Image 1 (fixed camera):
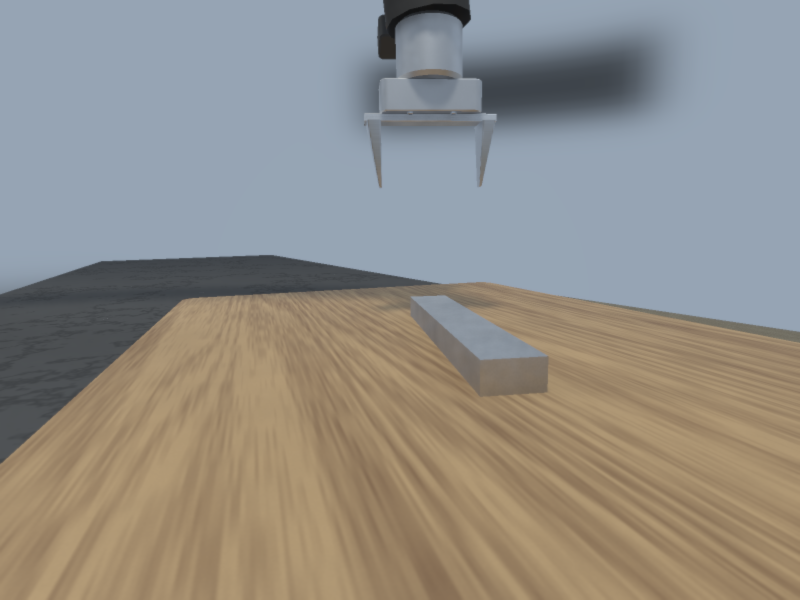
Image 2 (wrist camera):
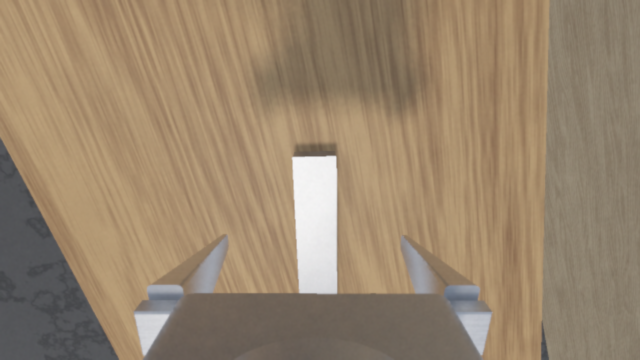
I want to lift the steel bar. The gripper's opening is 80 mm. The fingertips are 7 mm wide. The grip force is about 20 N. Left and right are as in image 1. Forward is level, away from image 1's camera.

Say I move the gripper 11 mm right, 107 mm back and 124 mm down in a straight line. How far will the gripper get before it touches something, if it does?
About 146 mm
